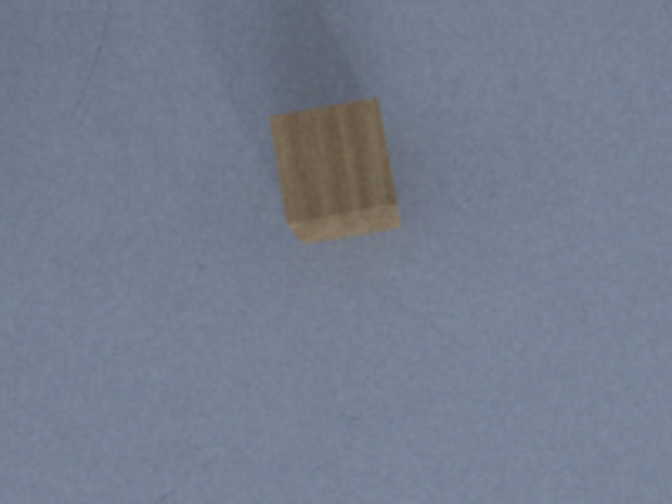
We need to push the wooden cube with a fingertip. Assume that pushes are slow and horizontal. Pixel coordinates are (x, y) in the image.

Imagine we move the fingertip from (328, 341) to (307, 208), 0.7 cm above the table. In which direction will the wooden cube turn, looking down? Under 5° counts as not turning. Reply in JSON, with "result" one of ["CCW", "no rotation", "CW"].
{"result": "CW"}
